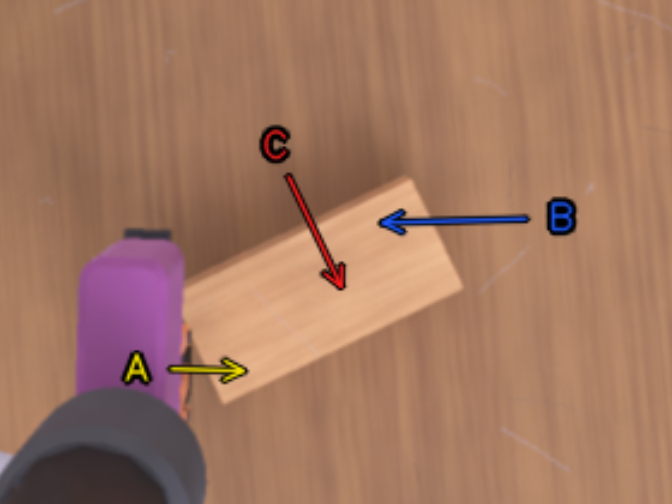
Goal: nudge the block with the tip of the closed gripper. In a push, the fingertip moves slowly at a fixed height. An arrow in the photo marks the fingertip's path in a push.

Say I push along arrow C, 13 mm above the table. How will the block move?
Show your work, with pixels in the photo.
The push goes from [288, 176] to [341, 286].
In the photo, it goes mostly down.
The center of mass is at [317, 285].
The push's line passes right of the center of mass.
Pushing down, right of the center of mass, turns it clockwise.
Answer: It slides, and turns clockwise by about 30° (seen from above).
